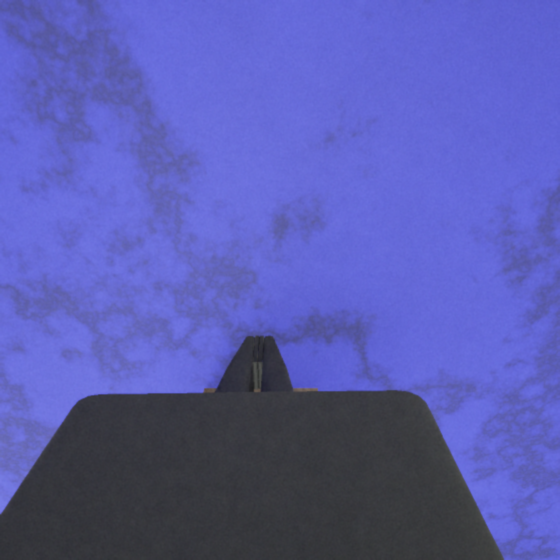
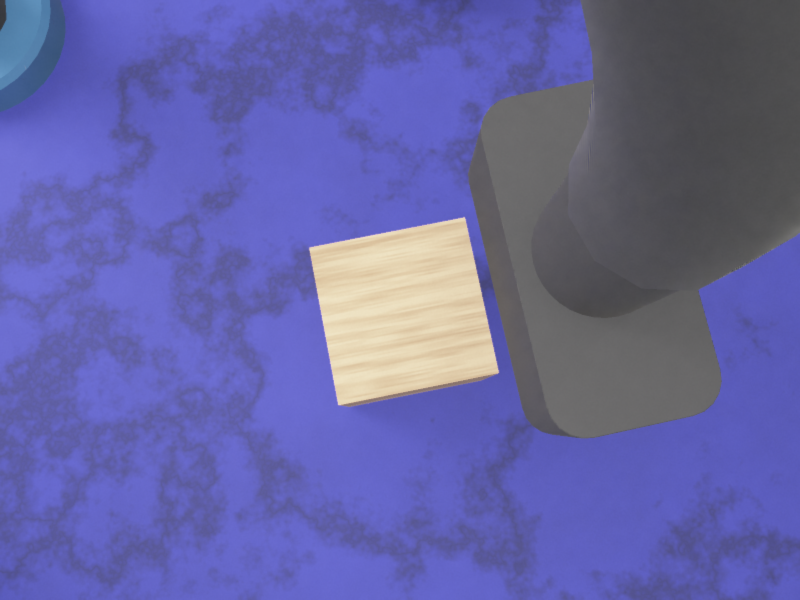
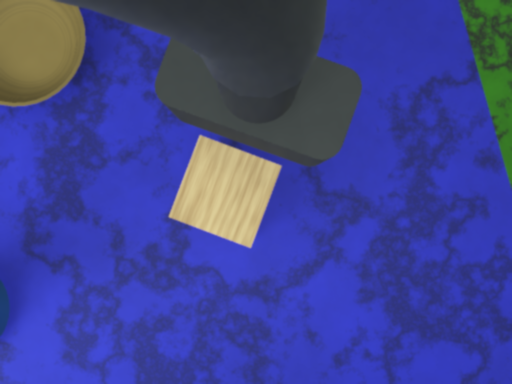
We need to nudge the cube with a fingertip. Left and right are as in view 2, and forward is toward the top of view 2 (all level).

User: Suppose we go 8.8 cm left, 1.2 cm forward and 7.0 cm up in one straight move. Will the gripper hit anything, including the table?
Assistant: Yes.
